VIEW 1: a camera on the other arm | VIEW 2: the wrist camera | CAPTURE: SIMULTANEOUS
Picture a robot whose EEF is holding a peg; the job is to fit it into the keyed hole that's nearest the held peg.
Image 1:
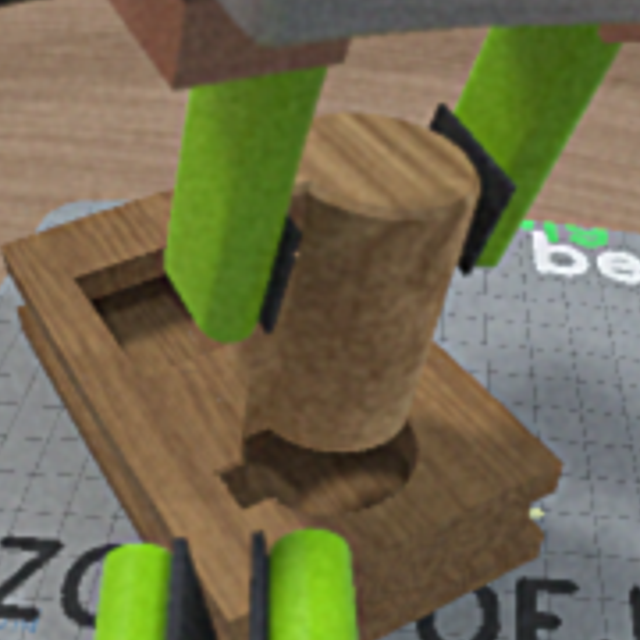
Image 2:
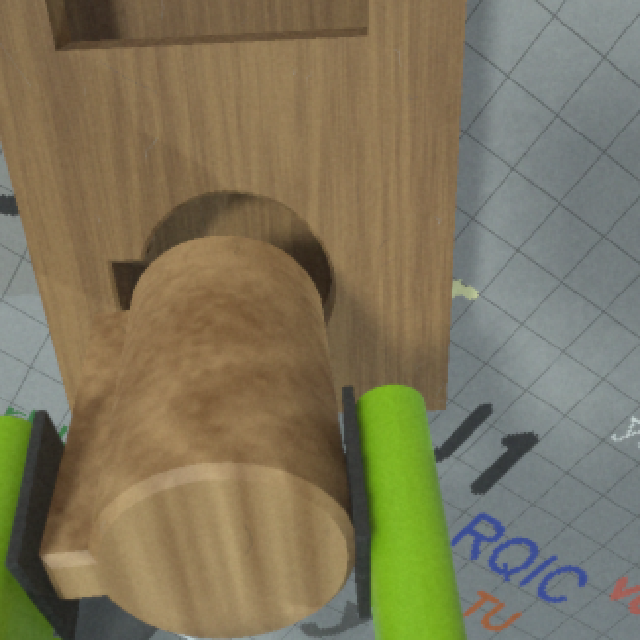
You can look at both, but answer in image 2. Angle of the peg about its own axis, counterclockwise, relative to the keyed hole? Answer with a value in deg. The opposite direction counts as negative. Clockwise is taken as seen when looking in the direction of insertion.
1.4
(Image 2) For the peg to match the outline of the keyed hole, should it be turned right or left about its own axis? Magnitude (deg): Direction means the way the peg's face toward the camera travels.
1.4 deg right
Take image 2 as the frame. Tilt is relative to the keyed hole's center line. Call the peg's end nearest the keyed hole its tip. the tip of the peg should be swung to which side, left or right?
right
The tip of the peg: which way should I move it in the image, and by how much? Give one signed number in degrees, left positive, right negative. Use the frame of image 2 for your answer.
-8.1°
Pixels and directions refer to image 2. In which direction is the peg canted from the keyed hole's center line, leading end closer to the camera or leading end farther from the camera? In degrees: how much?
5.2 deg closer
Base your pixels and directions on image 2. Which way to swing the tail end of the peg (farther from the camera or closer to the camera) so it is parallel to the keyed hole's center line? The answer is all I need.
closer
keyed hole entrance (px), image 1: (329, 447)
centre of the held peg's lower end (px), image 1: (327, 394)
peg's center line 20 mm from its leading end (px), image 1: (347, 304)
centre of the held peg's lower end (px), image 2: (227, 317)
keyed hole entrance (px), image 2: (237, 288)
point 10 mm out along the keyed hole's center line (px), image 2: (229, 315)
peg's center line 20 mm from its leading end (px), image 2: (226, 403)
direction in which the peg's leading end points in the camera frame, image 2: [-0.07, -0.66, 0.75]
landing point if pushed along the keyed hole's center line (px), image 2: (236, 283)
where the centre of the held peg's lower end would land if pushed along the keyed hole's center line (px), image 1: (327, 445)
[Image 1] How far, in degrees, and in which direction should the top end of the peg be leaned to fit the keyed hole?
8.9° to the left
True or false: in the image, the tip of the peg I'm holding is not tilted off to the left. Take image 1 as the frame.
False
